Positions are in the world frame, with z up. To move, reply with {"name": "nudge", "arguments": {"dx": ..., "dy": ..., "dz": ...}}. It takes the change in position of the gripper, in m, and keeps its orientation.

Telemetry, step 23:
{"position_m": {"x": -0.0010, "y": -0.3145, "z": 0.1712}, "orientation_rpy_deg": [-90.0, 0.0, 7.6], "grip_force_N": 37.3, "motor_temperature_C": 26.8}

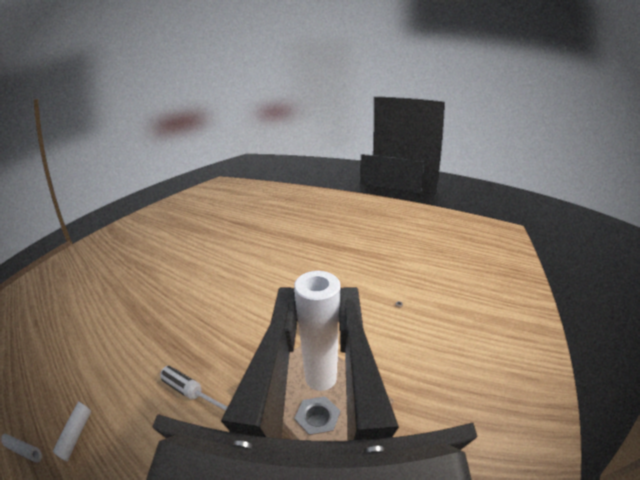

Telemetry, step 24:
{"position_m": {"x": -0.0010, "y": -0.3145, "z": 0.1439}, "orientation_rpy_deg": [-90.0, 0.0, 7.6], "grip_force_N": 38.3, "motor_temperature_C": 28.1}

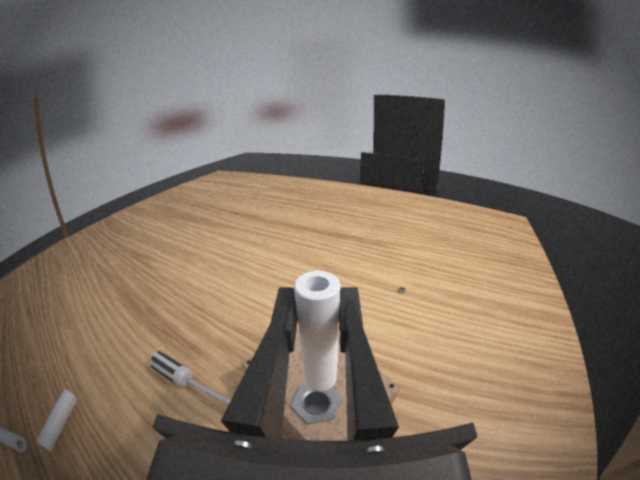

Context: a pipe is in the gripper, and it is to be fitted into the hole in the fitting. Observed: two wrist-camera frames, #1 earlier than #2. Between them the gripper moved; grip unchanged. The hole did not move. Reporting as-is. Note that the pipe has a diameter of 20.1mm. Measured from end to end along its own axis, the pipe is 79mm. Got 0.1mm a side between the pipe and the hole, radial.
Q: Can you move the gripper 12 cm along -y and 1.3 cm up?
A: {"name": "nudge", "arguments": {"dx": 0.0000, "dy": -0.1200, "dz": 0.0130}}
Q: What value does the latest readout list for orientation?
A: [-90.0, 0.0, 7.6]
